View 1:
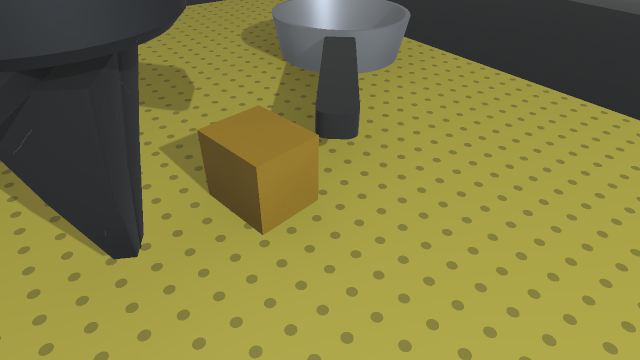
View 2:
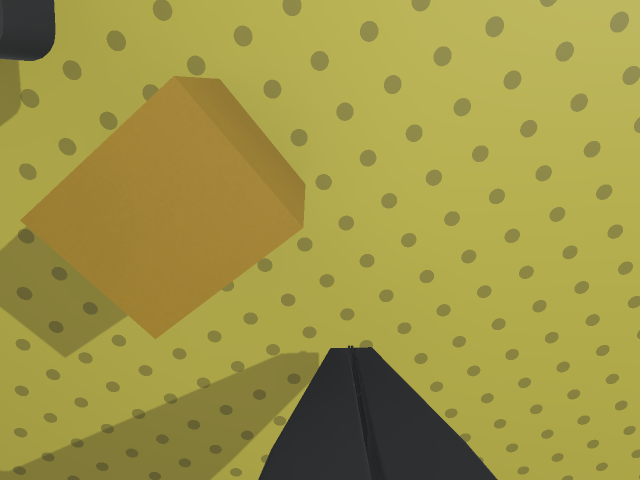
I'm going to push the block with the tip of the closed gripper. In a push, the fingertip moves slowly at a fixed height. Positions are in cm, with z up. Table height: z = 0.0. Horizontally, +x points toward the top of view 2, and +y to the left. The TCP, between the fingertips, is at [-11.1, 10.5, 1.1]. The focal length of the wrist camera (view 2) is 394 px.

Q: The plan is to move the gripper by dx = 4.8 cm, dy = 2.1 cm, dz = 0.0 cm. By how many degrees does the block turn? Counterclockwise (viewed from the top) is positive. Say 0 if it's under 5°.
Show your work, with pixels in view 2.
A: The push goes from [350, 357] to [269, 194].
In view 2, it goes mostly up.
The center of mass is at [190, 198]. Projected to the push's height, it's at [197, 192].
The push's line passes right of the center of mass.
Pushing up, right of the center of mass, turns it counterclockwise.
Answer: 23
